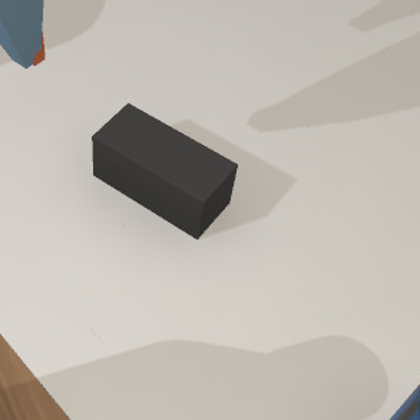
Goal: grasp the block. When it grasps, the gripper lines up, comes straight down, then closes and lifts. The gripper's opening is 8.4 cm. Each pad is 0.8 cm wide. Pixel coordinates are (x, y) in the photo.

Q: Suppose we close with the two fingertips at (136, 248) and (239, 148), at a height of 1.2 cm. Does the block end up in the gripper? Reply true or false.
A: true
